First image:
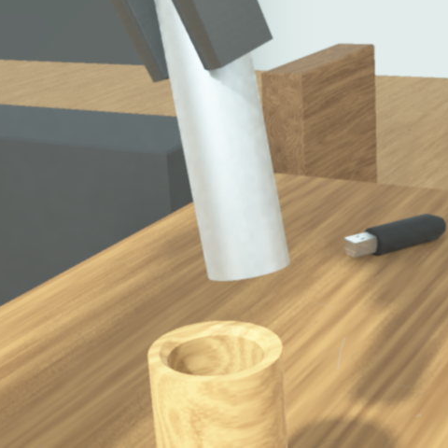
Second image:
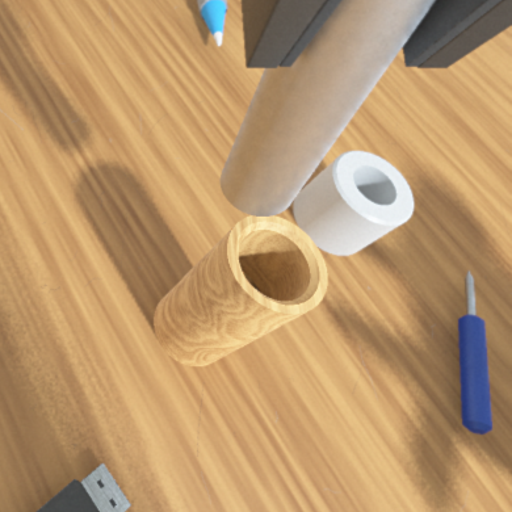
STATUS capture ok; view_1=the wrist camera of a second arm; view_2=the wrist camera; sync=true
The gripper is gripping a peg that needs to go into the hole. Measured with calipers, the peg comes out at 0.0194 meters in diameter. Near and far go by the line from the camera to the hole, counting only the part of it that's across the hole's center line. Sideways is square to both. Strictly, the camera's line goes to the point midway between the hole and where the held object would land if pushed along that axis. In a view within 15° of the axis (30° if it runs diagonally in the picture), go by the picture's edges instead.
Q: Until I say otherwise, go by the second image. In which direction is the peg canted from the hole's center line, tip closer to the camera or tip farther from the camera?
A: Farther
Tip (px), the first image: [249, 269]
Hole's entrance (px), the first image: [215, 349]
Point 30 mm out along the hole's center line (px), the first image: [205, 221]
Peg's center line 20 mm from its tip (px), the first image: [233, 186]
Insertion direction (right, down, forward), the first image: [0.06, 0.95, 0.30]
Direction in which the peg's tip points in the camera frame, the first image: [0.18, 0.98, 0.12]
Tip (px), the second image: [257, 184]
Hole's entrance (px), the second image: [277, 261]
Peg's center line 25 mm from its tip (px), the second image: [291, 122]
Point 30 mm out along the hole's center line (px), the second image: [352, 205]
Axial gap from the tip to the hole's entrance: 11.9 mm
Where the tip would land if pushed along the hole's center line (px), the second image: [235, 207]
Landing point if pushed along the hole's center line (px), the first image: [251, 315]

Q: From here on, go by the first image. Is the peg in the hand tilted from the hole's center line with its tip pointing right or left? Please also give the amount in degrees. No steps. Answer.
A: 7 deg right
